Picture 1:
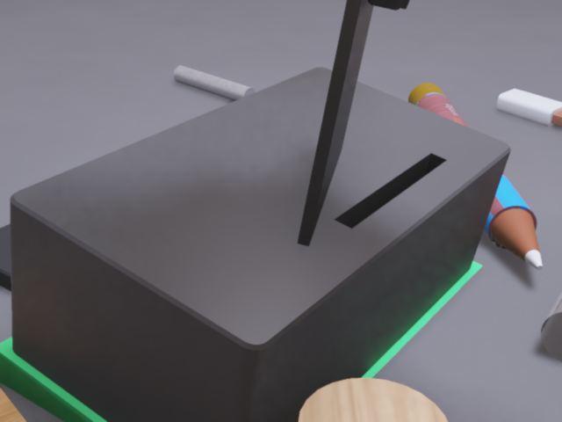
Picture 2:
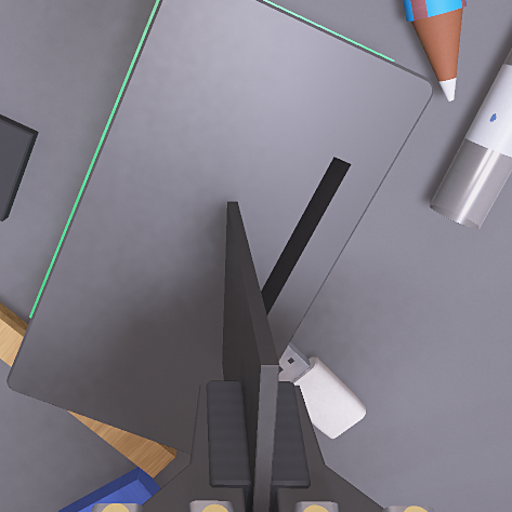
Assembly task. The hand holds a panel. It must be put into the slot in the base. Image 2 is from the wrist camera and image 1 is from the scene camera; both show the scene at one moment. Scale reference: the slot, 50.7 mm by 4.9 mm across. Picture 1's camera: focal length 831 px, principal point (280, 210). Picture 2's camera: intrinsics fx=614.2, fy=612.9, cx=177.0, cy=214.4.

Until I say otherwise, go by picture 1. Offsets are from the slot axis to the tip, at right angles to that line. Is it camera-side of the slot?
Yes.
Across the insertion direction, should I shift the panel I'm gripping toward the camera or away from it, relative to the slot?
I should shift it away from the camera.
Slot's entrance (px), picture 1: (395, 187)
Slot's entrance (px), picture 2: (295, 245)
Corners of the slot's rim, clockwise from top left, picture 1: (333, 219), (431, 152), (447, 159), (351, 228)
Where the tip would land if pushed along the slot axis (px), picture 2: (229, 285)
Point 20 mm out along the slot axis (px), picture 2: (310, 279)
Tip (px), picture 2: (229, 286)
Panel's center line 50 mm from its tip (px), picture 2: (247, 403)
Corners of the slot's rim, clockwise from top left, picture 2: (334, 156), (351, 164), (261, 326), (245, 320)
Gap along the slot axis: 0.2 mm
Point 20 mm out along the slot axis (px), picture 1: (414, 115)
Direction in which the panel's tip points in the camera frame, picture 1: [-0.16, 0.84, 0.52]
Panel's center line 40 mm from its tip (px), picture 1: (355, 34)
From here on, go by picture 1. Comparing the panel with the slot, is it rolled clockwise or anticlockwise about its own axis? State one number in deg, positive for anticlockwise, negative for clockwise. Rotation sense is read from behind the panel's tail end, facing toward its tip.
23.5
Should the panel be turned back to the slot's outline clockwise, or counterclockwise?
clockwise
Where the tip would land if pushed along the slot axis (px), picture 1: (321, 193)
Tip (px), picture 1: (321, 192)
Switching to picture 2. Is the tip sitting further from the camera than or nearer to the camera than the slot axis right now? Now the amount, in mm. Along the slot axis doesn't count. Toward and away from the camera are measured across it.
Further, 6.3 mm
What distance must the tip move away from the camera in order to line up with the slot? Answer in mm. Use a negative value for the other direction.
-6.3
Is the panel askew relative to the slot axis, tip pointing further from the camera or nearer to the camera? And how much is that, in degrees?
0.0 degrees
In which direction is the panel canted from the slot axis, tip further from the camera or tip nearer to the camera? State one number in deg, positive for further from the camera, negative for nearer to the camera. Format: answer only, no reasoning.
0.0
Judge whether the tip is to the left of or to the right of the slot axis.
Left
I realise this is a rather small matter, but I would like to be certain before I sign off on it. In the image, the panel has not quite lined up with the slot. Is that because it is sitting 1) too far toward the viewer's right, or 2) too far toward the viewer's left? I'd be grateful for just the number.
2
